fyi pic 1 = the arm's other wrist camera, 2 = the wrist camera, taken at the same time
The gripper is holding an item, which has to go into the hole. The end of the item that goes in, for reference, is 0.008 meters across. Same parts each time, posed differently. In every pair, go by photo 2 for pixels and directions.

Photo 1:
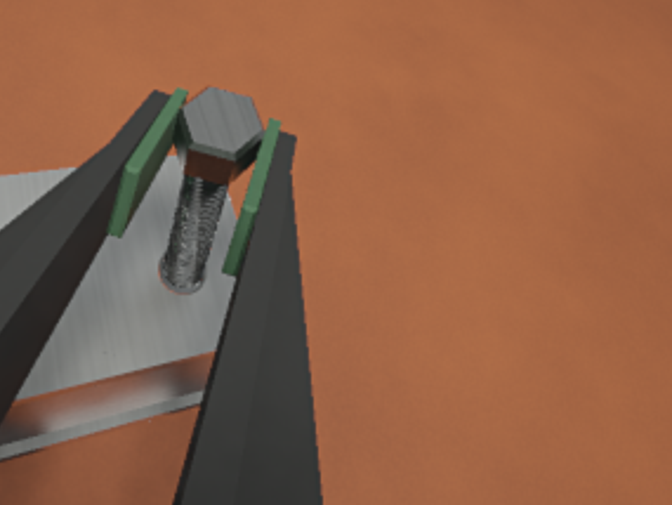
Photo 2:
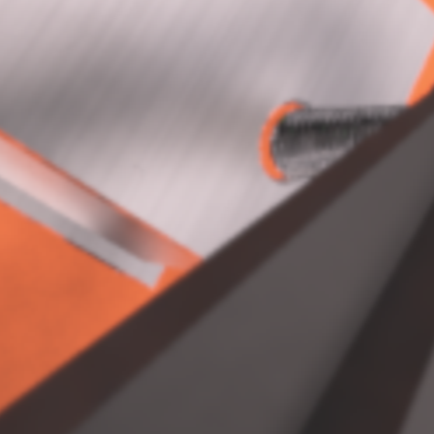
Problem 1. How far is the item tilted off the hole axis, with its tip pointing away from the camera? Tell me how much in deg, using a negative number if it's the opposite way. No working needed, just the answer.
5.5

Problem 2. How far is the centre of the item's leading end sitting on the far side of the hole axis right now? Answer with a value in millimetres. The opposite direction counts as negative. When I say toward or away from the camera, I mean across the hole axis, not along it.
0.1
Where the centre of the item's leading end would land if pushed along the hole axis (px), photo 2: (292, 142)

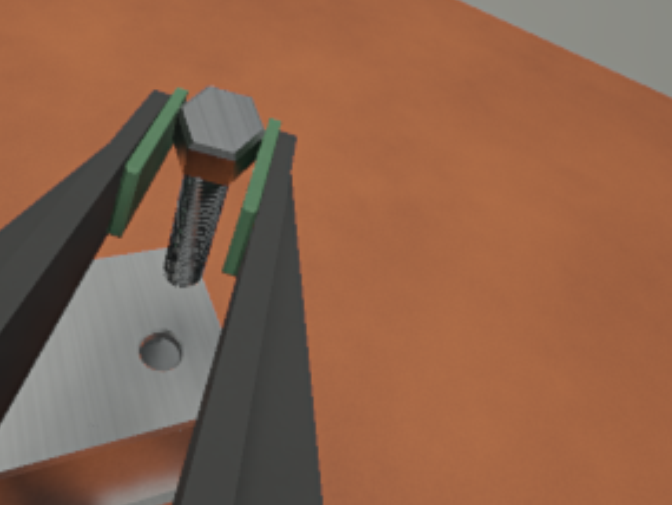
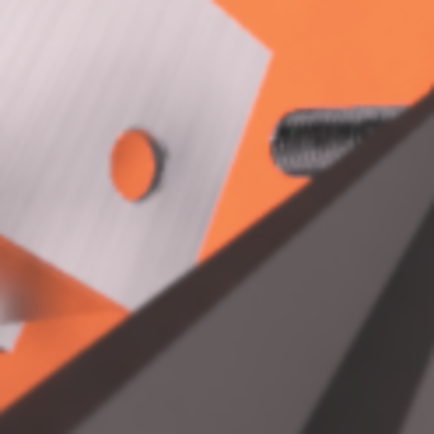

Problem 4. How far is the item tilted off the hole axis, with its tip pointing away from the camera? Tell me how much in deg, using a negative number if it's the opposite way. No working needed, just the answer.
12.7

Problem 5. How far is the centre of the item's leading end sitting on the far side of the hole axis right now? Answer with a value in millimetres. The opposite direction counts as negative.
-1.1
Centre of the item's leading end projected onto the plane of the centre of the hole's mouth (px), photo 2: (133, 171)

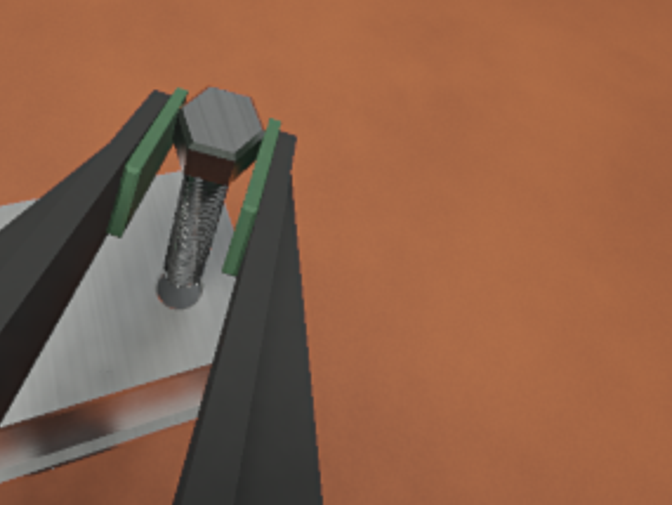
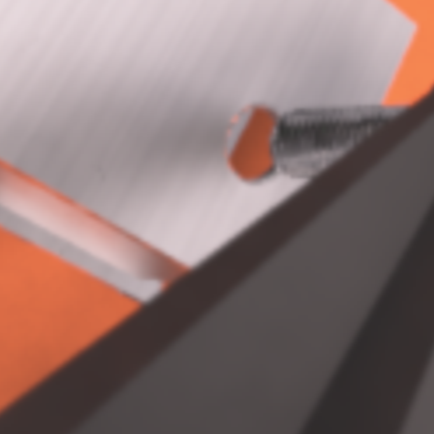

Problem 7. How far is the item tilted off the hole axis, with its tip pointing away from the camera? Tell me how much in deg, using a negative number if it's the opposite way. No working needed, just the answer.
0.0

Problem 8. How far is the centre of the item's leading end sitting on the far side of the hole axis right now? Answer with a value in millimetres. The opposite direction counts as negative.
0.0
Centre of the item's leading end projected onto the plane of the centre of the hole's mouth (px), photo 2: (260, 143)

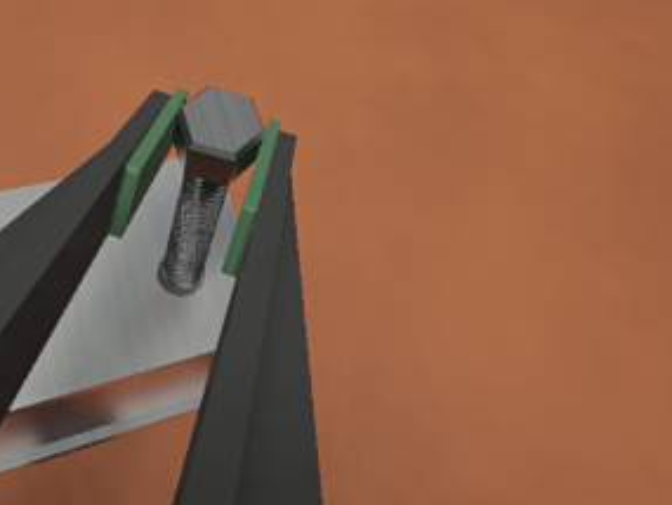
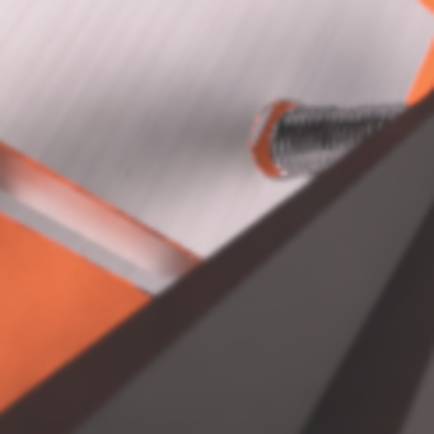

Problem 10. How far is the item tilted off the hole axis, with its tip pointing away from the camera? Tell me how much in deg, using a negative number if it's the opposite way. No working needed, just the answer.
-0.1

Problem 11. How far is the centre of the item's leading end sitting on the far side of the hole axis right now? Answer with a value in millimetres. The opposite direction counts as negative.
-0.1
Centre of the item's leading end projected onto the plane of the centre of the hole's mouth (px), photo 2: (284, 141)

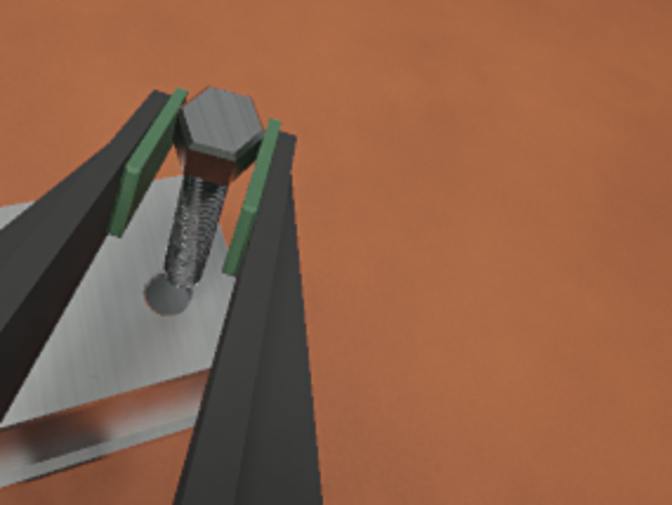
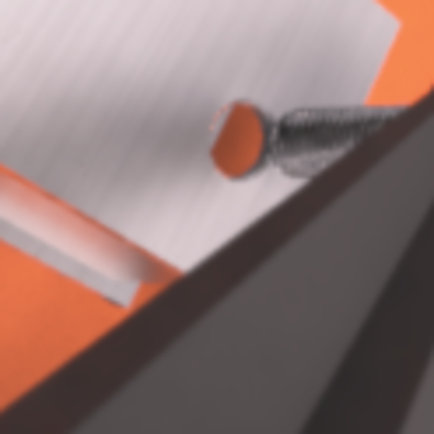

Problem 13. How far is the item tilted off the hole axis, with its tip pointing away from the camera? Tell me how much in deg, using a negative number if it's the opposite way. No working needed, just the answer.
1.9

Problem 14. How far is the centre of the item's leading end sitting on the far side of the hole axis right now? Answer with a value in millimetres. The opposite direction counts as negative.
2.4
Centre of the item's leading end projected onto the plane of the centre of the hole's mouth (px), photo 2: (261, 143)

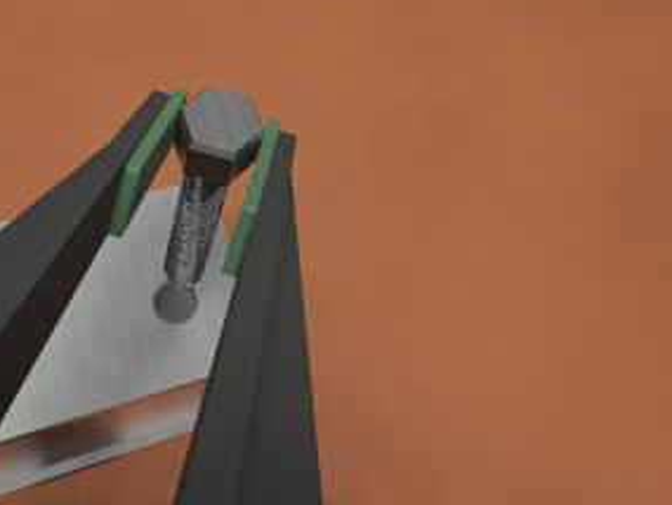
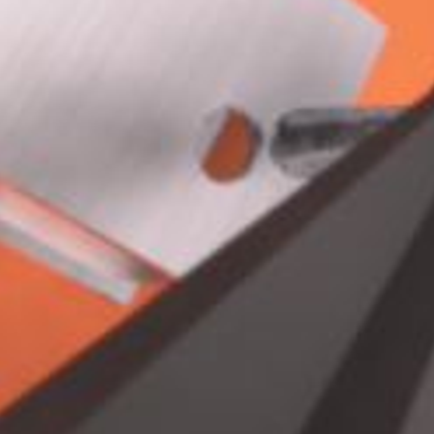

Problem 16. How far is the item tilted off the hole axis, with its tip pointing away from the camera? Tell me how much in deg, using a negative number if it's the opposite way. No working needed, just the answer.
0.0

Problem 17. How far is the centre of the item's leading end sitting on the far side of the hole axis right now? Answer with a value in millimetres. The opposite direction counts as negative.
0.1
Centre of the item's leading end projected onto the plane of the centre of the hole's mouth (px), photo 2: (231, 144)
